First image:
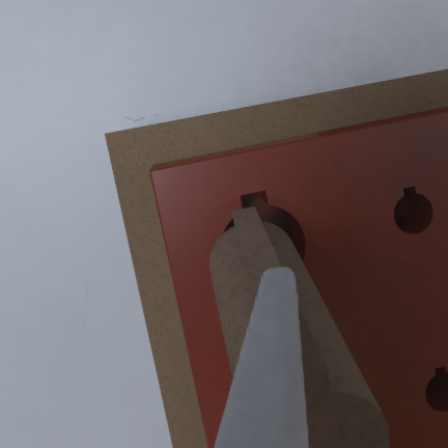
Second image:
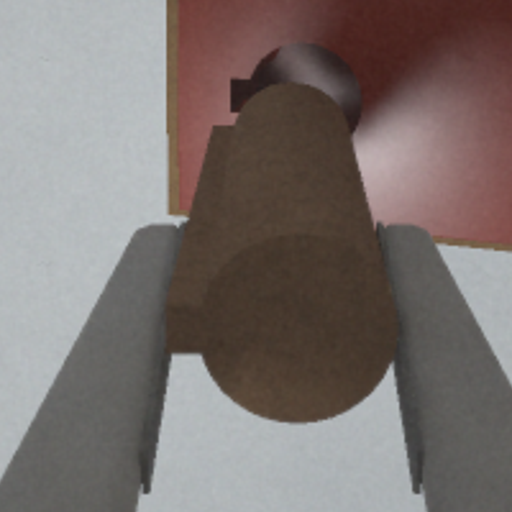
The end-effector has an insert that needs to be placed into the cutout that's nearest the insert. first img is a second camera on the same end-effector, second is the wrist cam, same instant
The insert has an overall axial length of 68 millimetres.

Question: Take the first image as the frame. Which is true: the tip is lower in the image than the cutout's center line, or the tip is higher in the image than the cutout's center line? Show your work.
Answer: Tip at (253, 261), cutout at (263, 247)
Gap along the axis ≈ 12.1 mm
Pushed straight in, it lands at (248, 252)
Its miss has a component of 4.1 px toward the bottom of the picture
Scale that way ≈ 3.62 px/mm
Offset = 4.1 / 3.62 = 1.1 mm
Final answer: lower
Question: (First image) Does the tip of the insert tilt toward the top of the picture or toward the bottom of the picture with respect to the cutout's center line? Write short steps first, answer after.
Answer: Tip at (253, 261)
50 mm back along its center line: (296, 380)
If it were straight, that would be at (284, 319)
The difference has a component of 64.3 px toward the bottom of the picture
At about 5.45 px/mm, that's 64.3 / 5.45 = 11.8 mm
Its rear end leans asin(11.8 / 50) = 14° that way, so its tip points toward the top of the picture
Final answer: up
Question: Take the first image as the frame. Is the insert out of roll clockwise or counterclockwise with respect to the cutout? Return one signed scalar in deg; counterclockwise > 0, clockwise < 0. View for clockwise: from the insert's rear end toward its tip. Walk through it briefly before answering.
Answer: Across its tip, its midline runs from (210, 271) to (294, 251)
Matched to the cutout, that would run from (210, 270) to (294, 251)
So it's rolled about 0°
Final answer: 0
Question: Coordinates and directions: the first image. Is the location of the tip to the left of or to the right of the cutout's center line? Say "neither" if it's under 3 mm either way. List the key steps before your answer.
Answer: Tip at (253, 261), cutout at (263, 247)
Gap along the axis ≈ 12.1 mm
Pushed straight in, it lands at (248, 252)
Its miss has a component of 15.6 px left
Scale that way ≈ 3.64 px/mm
Offset = 15.6 / 3.64 = 4.3 mm
Final answer: left
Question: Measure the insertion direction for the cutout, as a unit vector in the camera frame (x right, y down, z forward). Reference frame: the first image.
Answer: [-0.17, -0.06, 0.98]
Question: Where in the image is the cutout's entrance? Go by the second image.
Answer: (303, 100)
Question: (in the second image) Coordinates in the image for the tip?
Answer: (291, 140)
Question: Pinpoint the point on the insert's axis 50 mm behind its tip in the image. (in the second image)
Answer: (295, 256)
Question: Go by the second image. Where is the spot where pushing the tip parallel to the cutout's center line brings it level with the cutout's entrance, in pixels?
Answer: (305, 122)
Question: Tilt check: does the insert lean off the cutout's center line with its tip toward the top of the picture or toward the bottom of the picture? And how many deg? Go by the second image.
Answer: 0°
